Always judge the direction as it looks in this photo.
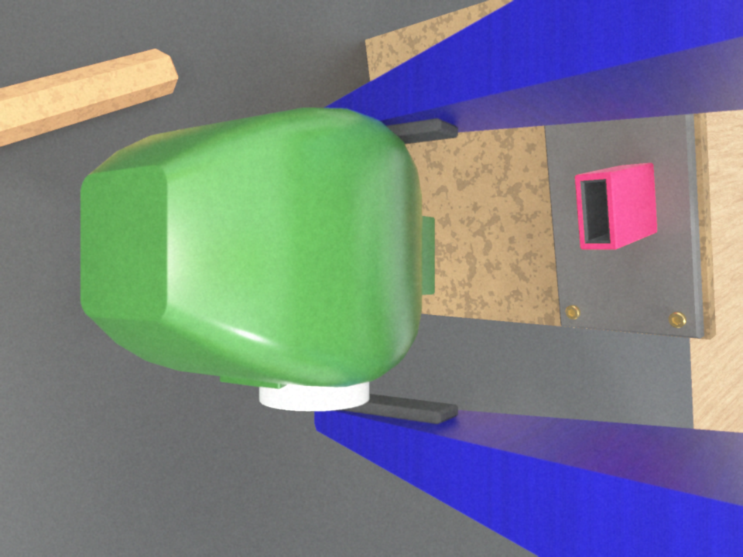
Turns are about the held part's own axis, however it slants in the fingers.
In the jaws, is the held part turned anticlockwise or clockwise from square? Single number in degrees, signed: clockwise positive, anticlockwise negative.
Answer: 0
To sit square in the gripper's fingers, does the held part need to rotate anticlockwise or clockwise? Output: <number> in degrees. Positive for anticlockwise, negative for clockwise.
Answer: 0
